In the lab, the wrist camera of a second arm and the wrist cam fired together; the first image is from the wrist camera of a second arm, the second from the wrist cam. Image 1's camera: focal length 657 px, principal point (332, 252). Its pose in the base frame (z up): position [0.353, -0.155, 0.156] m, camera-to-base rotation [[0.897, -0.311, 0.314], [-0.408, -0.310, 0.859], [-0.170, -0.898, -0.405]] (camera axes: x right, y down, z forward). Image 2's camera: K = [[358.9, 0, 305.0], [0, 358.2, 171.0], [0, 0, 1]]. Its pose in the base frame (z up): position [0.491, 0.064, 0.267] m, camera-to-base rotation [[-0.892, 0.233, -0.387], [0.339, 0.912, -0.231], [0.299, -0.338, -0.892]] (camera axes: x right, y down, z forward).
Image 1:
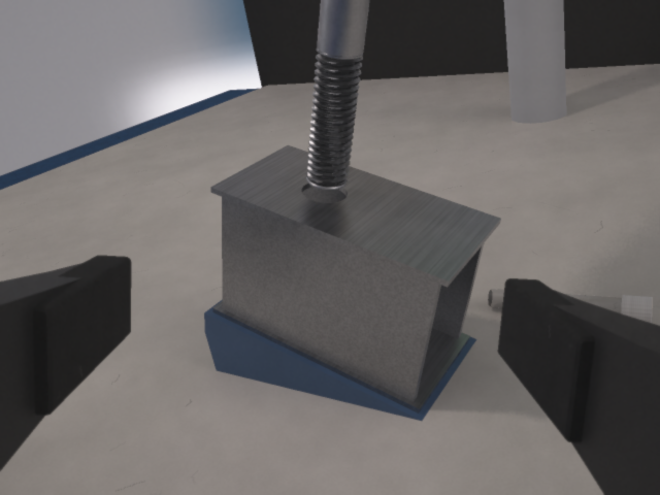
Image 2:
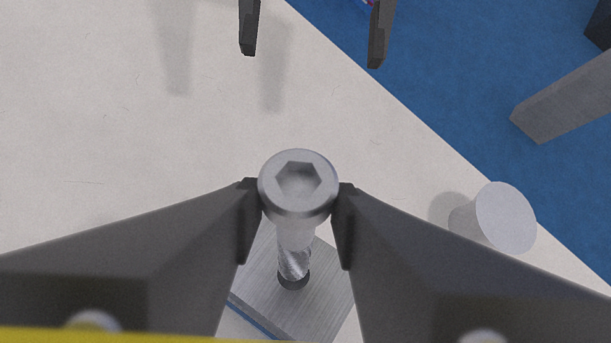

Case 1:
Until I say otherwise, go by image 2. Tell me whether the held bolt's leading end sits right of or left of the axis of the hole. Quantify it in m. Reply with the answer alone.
0.000 m
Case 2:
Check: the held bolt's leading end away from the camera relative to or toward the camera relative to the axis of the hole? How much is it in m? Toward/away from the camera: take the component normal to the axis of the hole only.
away, 0.002 m
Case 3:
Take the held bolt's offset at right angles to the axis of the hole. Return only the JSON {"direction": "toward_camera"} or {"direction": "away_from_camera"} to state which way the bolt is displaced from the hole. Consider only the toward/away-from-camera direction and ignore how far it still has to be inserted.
{"direction": "away_from_camera"}
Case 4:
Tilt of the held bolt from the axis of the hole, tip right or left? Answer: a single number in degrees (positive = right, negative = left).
1
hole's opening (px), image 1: (324, 191)
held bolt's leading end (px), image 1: (326, 180)
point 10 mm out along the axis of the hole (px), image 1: (326, 168)
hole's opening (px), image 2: (293, 273)
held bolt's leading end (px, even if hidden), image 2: (293, 266)
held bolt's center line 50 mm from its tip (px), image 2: (295, 231)
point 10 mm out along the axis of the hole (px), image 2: (294, 268)
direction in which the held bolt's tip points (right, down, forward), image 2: [-0.05, 0.51, 0.86]
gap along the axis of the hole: 0.006 m
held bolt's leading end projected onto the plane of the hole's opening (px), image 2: (293, 269)
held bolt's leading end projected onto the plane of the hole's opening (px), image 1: (325, 194)
